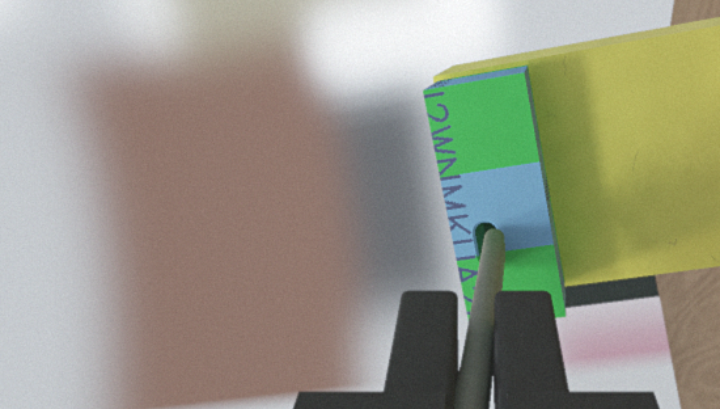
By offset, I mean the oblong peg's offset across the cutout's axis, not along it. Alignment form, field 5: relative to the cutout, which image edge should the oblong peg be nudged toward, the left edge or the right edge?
Left edge
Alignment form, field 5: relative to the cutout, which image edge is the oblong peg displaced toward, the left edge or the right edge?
Right edge
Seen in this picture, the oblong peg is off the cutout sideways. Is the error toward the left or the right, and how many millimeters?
Toward the right, 1.9 mm
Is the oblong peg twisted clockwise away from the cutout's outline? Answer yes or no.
Yes
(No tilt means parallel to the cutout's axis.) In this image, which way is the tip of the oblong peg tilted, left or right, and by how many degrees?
Left, 2 degrees
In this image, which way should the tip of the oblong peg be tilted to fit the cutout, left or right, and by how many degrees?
Right, 2 degrees
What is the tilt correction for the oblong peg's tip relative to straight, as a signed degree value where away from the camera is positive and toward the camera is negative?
+3°
